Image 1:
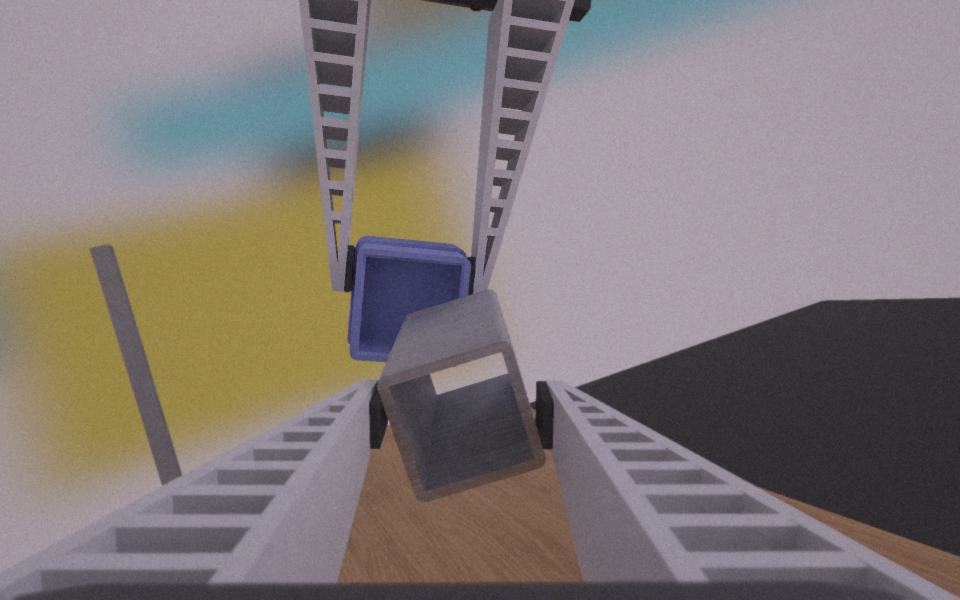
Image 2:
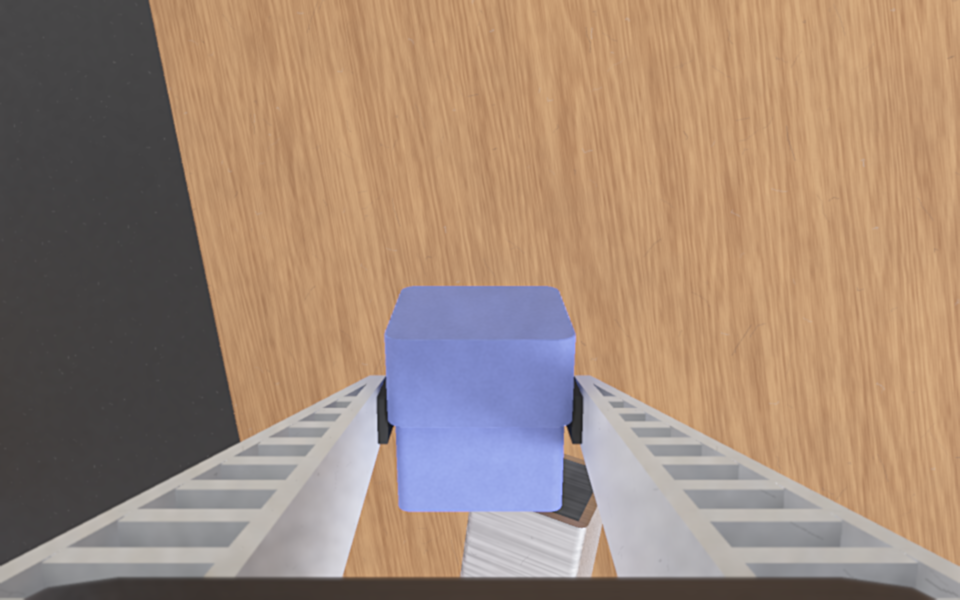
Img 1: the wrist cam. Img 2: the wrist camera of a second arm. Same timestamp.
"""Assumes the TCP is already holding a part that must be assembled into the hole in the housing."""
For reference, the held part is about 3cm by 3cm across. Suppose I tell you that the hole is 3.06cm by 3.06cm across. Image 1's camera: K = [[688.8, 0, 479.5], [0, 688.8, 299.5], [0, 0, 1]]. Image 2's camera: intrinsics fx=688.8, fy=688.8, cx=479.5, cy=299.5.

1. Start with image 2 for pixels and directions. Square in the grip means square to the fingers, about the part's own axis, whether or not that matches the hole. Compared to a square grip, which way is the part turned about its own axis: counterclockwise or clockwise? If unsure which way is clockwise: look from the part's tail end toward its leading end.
counterclockwise
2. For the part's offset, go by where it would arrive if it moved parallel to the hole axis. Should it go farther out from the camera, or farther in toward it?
Farther in toward the camera, 10.0 mm.
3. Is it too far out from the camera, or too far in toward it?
Too far out from the camera, 10.0 mm.
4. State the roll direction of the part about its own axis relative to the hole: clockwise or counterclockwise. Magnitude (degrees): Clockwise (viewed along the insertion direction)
23° counterclockwise
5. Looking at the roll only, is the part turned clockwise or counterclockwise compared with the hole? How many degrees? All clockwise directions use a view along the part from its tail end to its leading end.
23° counterclockwise
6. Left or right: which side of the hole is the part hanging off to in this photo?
right
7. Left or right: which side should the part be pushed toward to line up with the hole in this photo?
left
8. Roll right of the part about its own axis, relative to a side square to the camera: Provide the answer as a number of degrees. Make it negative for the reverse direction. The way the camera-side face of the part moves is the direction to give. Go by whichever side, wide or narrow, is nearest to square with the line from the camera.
-13
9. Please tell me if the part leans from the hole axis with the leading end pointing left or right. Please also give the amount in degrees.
7° right
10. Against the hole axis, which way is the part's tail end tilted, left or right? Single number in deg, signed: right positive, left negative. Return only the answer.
-7
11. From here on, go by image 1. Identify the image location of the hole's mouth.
[410, 309]
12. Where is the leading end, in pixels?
[462, 346]
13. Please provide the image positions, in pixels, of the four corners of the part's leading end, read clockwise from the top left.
[402, 315], [494, 287], [522, 376], [431, 403]
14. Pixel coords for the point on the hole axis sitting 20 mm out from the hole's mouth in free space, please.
[413, 320]
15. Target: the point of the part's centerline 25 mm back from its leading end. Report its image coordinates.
[462, 368]
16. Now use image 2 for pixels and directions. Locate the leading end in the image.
[545, 478]
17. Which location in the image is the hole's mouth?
[480, 467]
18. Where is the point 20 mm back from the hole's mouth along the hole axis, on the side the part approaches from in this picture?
[480, 537]
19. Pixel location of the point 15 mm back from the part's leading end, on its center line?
[536, 526]
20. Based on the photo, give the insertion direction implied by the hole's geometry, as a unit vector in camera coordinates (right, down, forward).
[0.00, -0.96, -0.30]
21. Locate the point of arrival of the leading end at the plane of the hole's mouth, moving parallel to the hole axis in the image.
[546, 448]
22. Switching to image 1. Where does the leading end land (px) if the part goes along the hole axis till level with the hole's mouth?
[459, 340]
